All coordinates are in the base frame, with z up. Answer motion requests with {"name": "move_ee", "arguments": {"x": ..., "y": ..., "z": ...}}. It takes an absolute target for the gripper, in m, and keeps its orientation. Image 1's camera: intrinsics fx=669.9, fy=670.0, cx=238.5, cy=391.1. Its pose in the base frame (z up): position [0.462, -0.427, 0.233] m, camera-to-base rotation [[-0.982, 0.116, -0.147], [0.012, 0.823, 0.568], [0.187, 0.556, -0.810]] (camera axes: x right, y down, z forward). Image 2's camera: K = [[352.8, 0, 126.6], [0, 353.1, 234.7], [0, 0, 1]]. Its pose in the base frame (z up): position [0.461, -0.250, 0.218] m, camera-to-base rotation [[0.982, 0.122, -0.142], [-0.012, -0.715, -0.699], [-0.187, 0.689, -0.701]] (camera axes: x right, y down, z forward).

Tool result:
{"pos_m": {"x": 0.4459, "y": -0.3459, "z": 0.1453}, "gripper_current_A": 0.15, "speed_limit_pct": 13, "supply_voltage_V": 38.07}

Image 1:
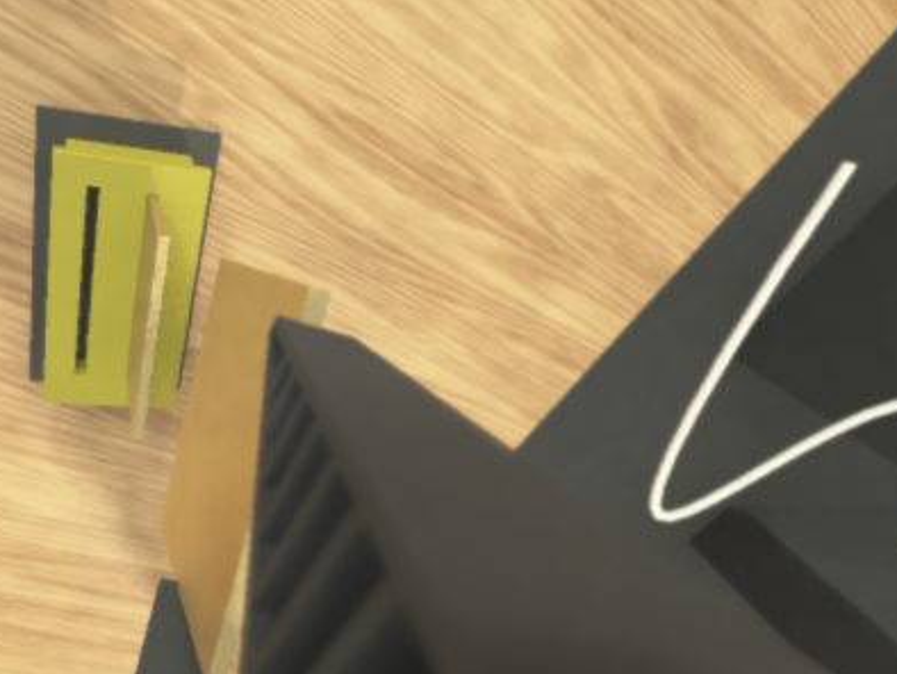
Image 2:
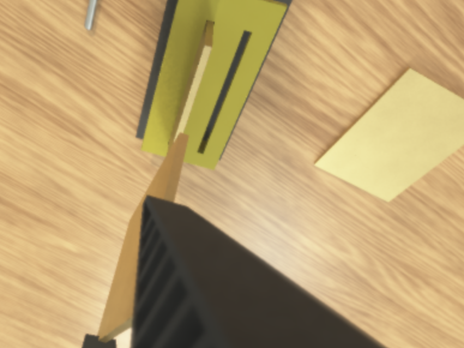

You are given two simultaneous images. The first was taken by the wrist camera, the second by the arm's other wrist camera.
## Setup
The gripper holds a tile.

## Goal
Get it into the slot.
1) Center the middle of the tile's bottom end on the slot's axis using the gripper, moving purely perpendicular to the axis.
{"name": "move_ee", "arguments": {"x": 0.4718, "y": -0.3413, "z": 0.1453}}

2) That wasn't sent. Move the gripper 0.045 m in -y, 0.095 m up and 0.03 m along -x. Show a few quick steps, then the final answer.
Now at {"x": 0.4459, "y": -0.3459, "z": 0.1453}
Move by {"x": -0.0300, "y": -0.0450, "z": 0.0950}
x: 0.4459 - 0.0300 = 0.4159
y: -0.3459 - 0.0450 = -0.3909
z: 0.1453 + 0.0950 = 0.2403
=> {"name": "move_ee", "arguments": {"x": 0.4159, "y": -0.3909, "z": 0.2403}}
